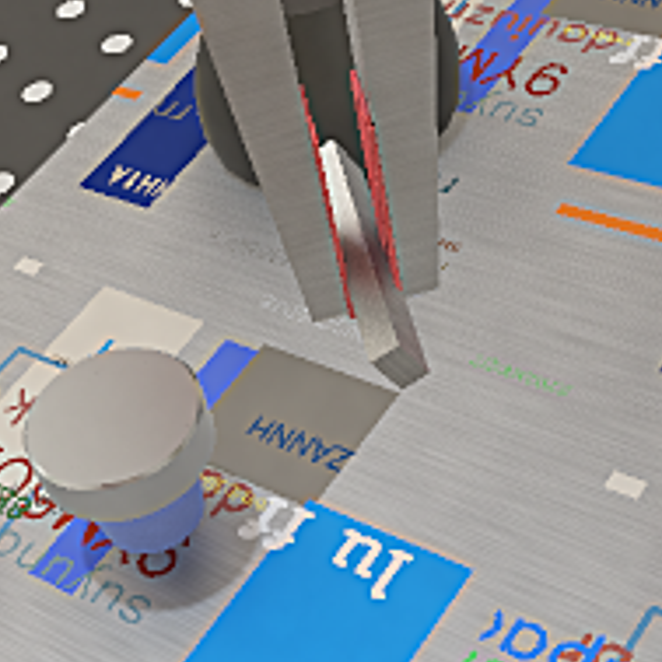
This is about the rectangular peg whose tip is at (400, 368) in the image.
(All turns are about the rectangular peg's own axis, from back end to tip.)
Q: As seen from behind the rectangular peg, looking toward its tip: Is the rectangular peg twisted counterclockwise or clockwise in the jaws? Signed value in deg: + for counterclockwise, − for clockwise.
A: -25

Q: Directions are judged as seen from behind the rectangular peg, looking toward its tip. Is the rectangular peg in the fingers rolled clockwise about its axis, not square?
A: yes
